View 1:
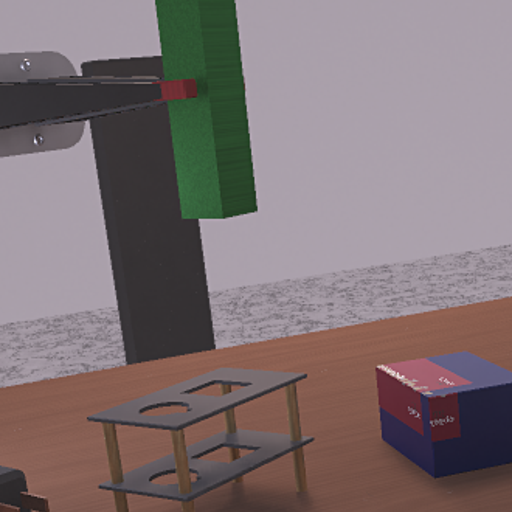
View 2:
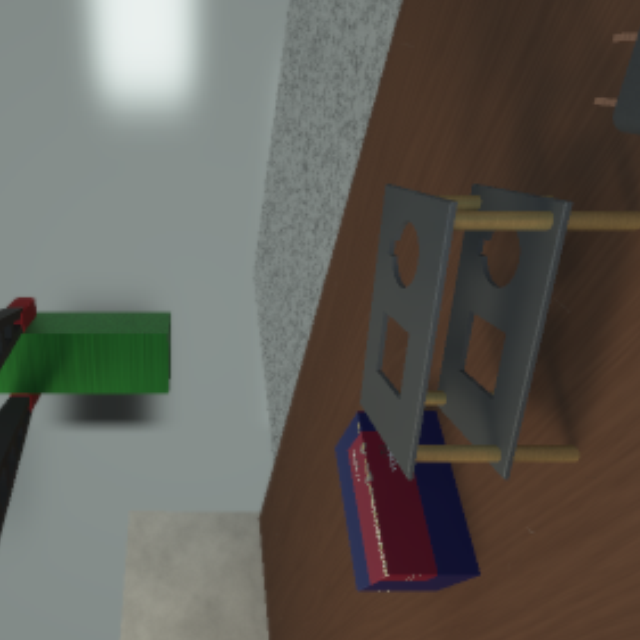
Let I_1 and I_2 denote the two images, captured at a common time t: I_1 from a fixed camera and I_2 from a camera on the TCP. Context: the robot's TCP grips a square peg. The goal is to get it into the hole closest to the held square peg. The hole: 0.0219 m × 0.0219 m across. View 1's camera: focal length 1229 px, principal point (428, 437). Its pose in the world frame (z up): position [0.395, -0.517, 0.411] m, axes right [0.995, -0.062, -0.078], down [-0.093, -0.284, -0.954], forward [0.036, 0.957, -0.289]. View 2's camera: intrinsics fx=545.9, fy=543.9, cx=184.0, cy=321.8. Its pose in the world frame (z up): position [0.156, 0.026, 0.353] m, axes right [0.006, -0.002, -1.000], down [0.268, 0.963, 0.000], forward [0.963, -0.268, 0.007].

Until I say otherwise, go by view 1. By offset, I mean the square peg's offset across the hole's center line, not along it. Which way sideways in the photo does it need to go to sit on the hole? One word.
left
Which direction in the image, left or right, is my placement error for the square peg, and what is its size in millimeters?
Right, 10.1 mm
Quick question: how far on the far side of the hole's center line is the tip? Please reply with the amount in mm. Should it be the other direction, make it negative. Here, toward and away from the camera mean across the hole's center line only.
-4.2
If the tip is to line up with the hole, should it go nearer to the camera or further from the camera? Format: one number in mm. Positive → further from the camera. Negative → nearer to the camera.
4.2
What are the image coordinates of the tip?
(220, 214)
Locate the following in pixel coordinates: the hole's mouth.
(217, 388)
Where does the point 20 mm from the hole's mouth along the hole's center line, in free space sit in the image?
(211, 341)
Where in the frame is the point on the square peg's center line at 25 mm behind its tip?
(212, 151)
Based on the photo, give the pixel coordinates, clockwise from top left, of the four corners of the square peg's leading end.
(182, 218), (217, 211), (257, 211), (223, 218)
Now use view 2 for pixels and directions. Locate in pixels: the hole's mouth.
(391, 353)
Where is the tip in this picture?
(169, 351)
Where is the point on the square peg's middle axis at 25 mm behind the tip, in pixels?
(96, 351)
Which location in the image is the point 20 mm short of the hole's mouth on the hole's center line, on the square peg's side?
(329, 353)
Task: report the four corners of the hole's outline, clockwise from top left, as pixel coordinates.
(384, 310), (409, 333), (399, 399), (376, 370)
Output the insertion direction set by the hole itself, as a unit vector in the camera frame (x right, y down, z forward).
[1.00, 0.00, -0.01]
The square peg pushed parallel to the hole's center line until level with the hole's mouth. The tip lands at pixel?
(379, 351)
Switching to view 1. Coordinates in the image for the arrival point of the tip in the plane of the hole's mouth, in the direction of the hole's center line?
(242, 387)
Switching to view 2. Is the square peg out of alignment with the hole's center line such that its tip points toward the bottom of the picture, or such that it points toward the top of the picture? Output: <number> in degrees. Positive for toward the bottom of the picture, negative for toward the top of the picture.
0
